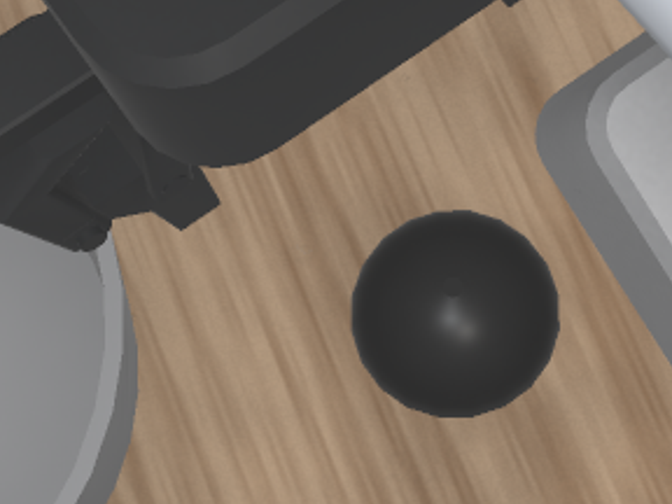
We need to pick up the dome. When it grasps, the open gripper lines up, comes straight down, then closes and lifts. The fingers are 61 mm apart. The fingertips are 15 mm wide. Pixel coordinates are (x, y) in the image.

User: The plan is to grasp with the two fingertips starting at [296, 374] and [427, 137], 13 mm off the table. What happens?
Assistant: It slips out as the fingers close.
